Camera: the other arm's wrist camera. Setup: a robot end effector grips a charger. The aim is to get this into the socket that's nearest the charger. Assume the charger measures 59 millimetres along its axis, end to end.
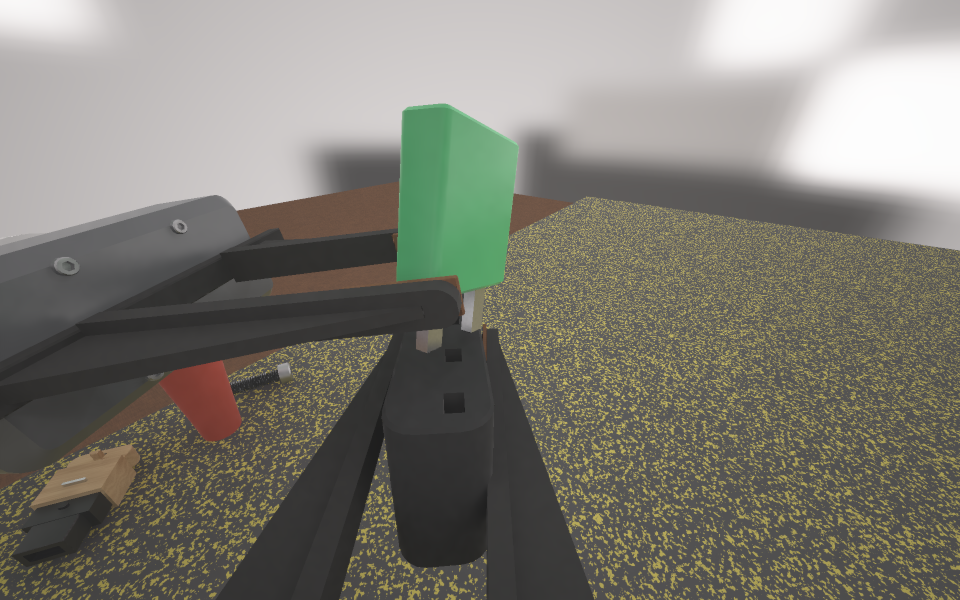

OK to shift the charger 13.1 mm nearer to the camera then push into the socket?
Not yet. Swing the charger's rear end 6 degrees to the left and 7 degrees nearer to the camera, pivoting on its tip. Turn it 36 degrees anticlockwise, as seen from its rear end. Then make that move, and slide it straight in.
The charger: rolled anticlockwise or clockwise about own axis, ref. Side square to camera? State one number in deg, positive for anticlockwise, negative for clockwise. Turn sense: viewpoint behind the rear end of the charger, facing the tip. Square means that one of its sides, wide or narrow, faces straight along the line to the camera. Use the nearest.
-34
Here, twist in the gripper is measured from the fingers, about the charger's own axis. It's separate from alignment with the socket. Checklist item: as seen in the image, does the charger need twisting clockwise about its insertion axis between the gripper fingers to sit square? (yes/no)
No
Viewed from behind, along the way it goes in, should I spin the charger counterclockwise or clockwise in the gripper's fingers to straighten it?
counterclockwise
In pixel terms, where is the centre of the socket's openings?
(453, 376)
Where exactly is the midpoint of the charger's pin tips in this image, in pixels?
(451, 338)
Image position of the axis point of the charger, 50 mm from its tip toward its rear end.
(465, 165)
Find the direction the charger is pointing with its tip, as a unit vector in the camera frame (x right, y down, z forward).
[-0.10, 0.96, 0.25]
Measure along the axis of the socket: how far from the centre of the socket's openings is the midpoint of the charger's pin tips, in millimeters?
4.5 mm
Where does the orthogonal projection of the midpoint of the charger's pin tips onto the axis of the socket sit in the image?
(453, 362)
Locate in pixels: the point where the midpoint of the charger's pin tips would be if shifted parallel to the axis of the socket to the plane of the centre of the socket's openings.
(452, 351)
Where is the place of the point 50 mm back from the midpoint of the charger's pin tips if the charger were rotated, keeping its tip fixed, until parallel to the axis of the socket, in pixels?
(446, 162)
